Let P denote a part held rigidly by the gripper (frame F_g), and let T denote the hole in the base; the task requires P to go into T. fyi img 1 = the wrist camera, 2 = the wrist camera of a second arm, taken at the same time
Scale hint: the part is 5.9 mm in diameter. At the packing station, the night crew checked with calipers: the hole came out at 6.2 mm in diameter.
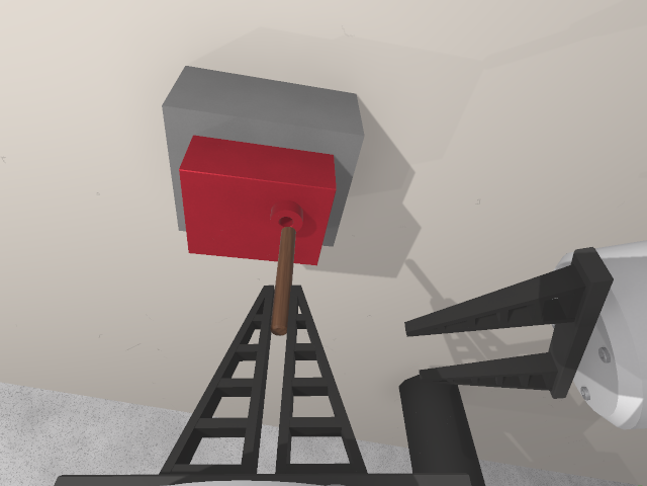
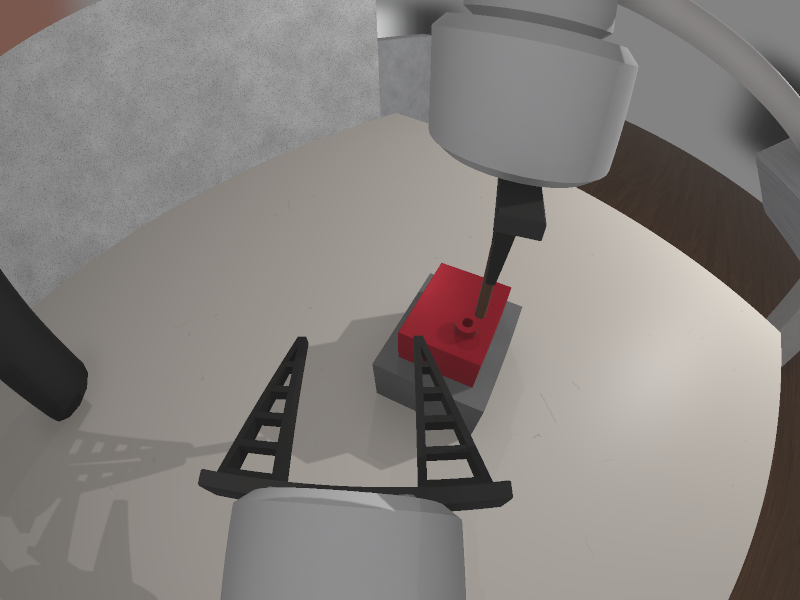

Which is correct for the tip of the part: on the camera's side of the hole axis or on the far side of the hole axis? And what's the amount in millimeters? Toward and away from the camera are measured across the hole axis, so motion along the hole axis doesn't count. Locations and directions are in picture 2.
1.6 mm to the camera's side
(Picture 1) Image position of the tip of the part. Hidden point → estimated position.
[288, 230]
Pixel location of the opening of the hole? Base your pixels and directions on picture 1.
[286, 222]
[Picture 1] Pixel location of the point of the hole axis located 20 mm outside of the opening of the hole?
[284, 256]
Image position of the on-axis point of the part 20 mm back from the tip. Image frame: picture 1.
[285, 268]
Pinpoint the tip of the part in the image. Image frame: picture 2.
[479, 315]
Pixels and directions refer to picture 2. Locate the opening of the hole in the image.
[467, 322]
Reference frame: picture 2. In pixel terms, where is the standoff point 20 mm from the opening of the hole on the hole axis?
[473, 299]
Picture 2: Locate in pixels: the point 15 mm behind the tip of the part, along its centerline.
[485, 296]
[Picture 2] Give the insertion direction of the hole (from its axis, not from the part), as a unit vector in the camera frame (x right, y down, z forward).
[0.02, 0.65, 0.76]
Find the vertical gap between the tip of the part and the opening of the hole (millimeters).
10.9
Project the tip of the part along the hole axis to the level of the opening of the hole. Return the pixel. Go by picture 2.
[476, 327]
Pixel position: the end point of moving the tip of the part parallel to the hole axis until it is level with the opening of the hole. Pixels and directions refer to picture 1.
[289, 212]
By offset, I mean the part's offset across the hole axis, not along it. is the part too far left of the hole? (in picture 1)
no
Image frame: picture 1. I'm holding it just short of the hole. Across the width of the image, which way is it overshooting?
To the right.
